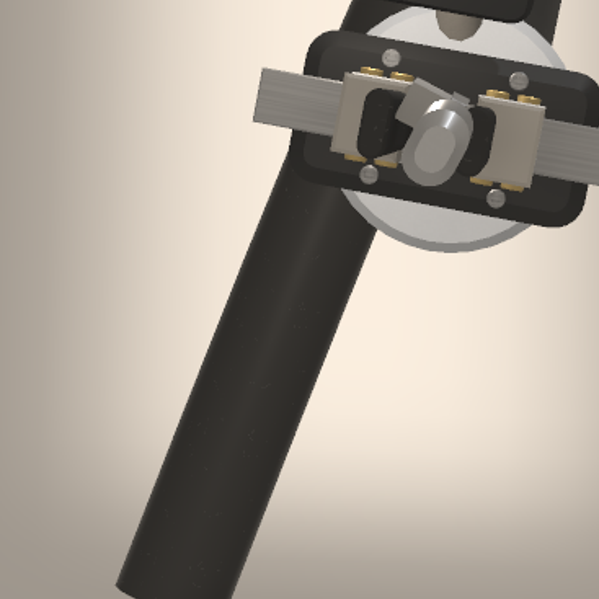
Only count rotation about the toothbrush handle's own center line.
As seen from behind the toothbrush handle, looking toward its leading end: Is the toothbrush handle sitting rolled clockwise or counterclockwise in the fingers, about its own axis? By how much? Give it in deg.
counterclockwise, 18°

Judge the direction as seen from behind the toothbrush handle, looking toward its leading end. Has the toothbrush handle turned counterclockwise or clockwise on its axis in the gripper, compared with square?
counterclockwise
